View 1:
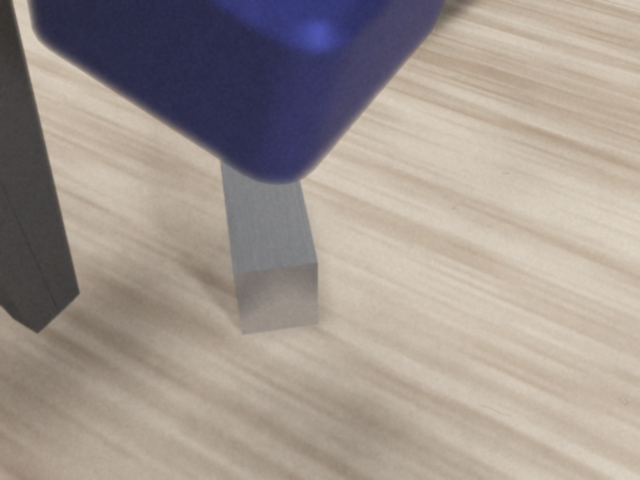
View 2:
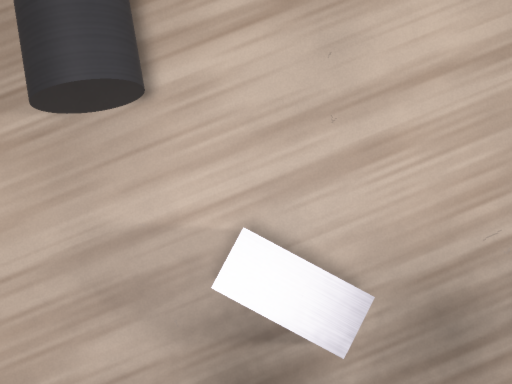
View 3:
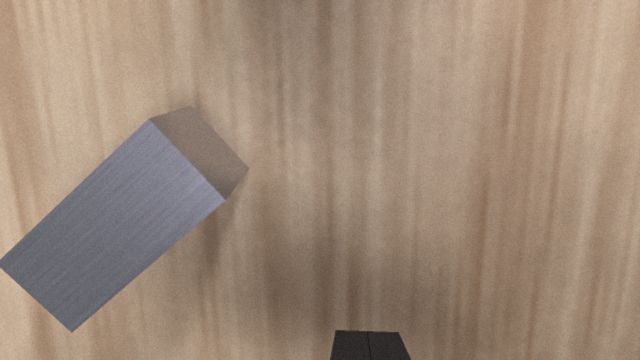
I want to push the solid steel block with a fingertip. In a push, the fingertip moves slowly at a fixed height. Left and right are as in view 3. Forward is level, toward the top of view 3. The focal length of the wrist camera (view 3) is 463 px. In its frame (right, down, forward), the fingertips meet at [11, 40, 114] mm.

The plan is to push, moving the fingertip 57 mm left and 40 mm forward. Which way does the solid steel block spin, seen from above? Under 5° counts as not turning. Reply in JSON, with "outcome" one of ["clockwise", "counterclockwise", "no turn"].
{"outcome": "counterclockwise"}

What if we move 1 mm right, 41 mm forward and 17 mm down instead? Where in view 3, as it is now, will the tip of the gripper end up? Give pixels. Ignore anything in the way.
[367, 165]
